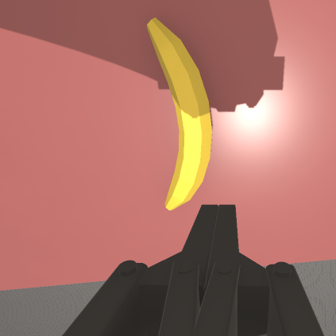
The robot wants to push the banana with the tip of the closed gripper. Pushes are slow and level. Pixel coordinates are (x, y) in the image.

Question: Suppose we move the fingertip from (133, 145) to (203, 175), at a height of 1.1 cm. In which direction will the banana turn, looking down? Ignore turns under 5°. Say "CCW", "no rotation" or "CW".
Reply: CCW

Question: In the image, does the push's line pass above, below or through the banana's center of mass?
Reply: Below it

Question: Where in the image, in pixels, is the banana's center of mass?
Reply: (187, 129)

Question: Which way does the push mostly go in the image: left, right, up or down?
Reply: right
